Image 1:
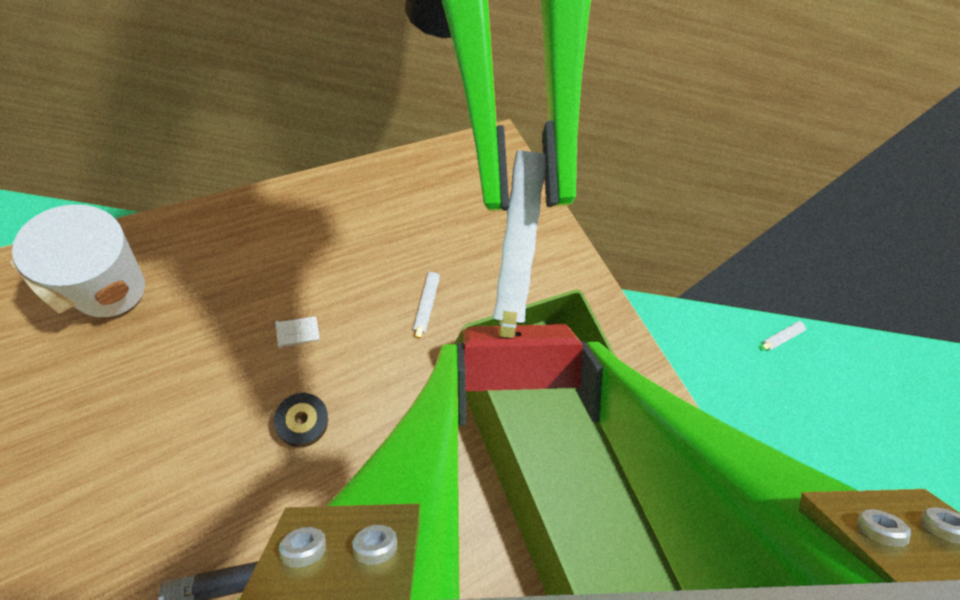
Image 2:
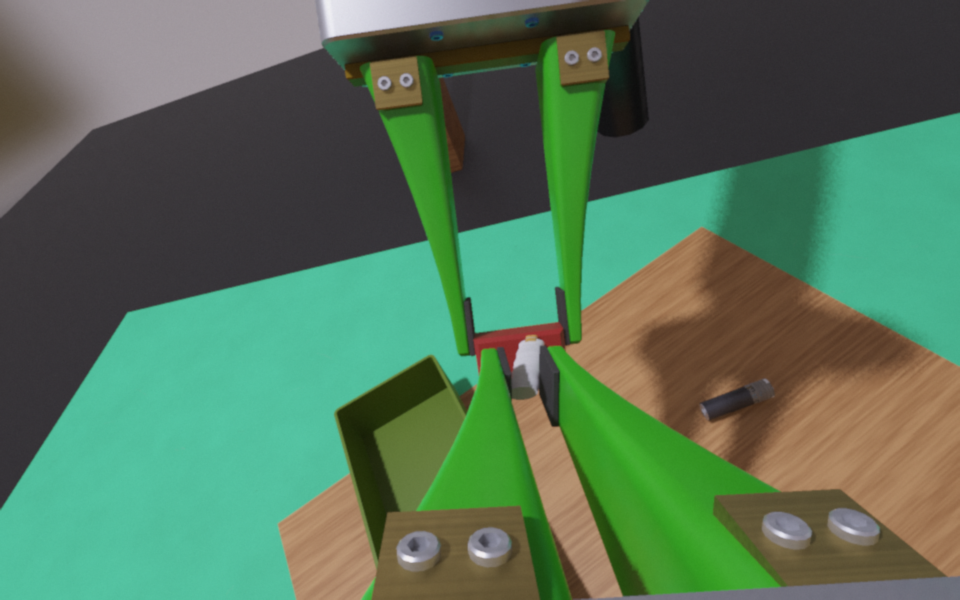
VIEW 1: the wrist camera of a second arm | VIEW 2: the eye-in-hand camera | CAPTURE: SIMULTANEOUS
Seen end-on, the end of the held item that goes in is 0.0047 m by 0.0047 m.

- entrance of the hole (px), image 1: [512, 333]
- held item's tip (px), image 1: [506, 335]
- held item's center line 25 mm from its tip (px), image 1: [517, 254]
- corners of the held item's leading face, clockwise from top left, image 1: [498, 332], [512, 334], [514, 338], [499, 336]
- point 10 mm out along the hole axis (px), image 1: [513, 303]
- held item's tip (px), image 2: [532, 340]
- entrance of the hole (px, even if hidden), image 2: [527, 350]
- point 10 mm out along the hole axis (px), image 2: [528, 356]
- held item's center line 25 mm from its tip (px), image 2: [528, 360]
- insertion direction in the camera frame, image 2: [0.03, -0.12, 0.99]
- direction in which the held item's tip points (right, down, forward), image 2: [0.15, -0.20, 0.97]
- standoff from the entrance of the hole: 1 mm
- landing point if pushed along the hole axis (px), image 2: [532, 340]
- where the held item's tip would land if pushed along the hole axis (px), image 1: [506, 337]
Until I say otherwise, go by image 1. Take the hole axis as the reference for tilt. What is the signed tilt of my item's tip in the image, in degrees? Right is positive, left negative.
-7°
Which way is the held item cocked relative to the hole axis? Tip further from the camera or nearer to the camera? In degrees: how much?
4° nearer
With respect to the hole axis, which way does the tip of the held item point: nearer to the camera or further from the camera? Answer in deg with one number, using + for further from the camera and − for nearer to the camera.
-4
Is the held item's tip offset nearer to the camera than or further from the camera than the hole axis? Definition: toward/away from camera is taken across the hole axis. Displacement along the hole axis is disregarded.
nearer
